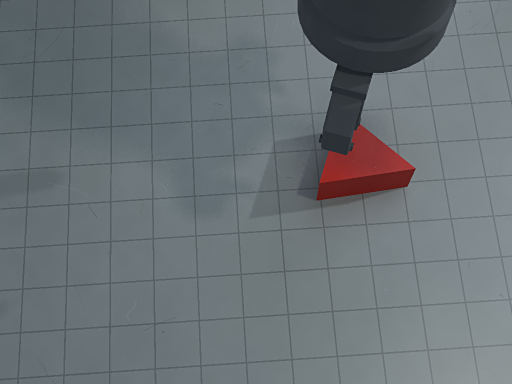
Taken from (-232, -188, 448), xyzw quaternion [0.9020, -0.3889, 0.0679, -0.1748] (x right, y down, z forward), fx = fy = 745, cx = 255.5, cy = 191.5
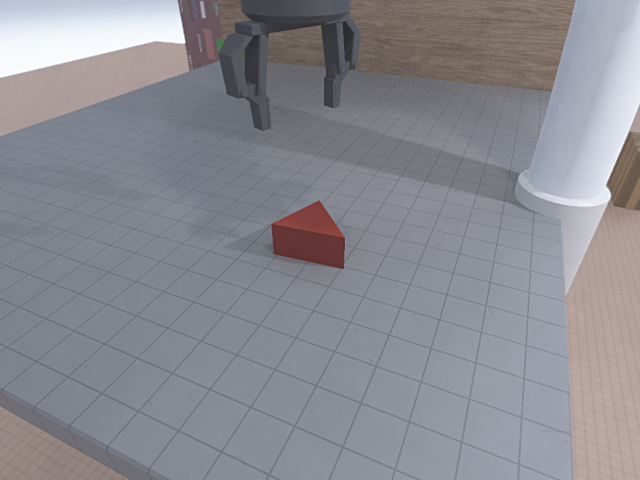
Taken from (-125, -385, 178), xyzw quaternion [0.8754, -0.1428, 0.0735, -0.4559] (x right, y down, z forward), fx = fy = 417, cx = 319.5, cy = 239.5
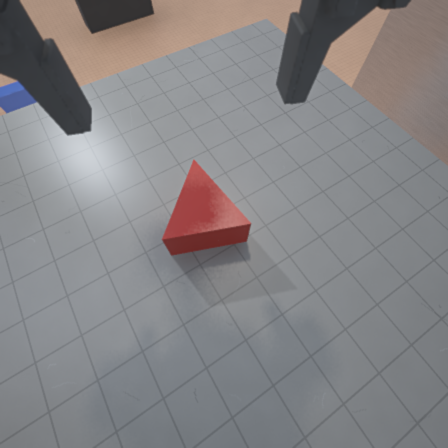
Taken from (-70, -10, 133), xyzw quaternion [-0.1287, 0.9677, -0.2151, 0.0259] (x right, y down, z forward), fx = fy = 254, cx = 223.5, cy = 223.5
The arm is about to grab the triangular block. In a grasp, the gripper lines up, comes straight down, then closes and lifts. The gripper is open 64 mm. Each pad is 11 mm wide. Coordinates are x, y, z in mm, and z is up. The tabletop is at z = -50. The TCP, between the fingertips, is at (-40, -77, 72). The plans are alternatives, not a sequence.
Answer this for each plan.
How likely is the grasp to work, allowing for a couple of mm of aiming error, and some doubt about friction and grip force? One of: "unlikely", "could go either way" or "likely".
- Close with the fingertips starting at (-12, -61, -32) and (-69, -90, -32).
likely
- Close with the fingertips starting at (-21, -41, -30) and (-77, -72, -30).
unlikely
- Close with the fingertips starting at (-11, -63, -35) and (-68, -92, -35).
likely
